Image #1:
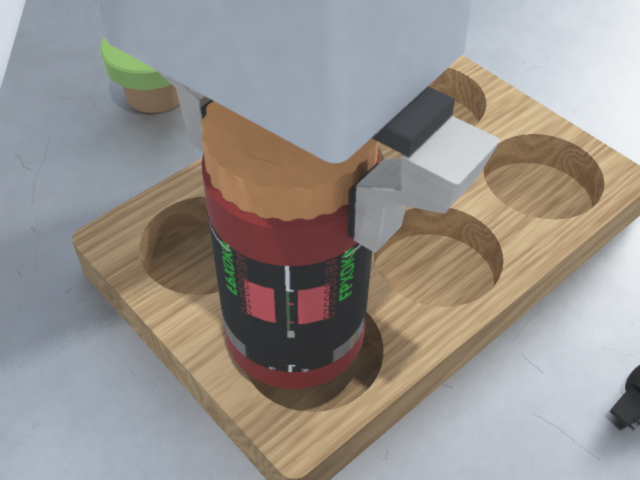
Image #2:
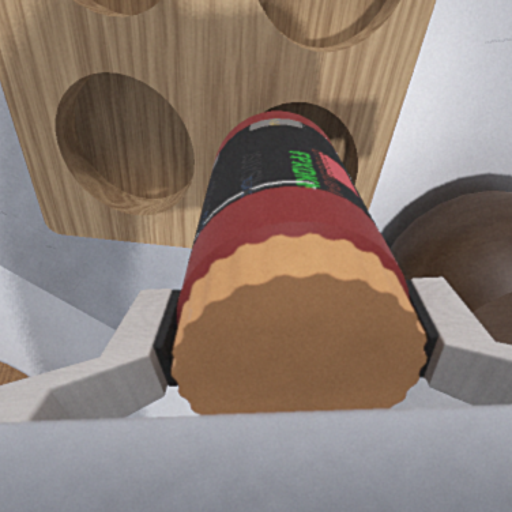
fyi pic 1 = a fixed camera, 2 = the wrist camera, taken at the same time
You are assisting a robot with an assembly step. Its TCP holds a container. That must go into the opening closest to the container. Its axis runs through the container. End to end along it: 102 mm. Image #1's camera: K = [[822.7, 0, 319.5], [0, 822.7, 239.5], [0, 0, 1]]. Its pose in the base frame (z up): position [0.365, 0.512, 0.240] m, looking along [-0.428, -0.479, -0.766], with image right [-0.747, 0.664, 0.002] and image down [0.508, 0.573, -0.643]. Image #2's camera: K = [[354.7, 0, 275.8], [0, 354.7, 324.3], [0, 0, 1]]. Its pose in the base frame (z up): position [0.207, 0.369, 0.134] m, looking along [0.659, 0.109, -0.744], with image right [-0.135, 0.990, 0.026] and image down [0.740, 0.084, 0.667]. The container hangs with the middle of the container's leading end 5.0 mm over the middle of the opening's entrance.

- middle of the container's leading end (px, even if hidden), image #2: (276, 181)
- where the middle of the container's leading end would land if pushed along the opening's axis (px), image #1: (295, 337)
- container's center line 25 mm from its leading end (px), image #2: (279, 207)
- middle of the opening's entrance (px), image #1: (312, 348)
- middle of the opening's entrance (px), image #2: (295, 174)
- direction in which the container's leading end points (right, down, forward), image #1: [-0.01, 0.63, 0.78]
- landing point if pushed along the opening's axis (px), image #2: (275, 176)
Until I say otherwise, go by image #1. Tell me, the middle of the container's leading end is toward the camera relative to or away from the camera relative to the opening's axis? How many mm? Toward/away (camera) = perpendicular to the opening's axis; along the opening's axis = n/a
away, 4.8 mm
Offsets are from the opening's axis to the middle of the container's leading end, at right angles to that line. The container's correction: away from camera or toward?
Toward the camera.
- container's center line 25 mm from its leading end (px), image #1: (294, 290)
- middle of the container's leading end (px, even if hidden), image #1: (294, 330)
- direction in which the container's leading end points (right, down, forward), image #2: [-0.04, -0.67, 0.74]
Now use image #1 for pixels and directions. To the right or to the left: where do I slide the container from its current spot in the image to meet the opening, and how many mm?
To the right, 6.4 mm
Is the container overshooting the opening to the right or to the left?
left
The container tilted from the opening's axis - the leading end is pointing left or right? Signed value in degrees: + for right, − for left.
-1
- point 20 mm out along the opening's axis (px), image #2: (298, 193)
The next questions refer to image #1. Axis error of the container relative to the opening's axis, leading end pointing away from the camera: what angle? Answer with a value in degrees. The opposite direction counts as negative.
1
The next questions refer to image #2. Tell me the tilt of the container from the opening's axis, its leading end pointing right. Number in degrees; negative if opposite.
-1
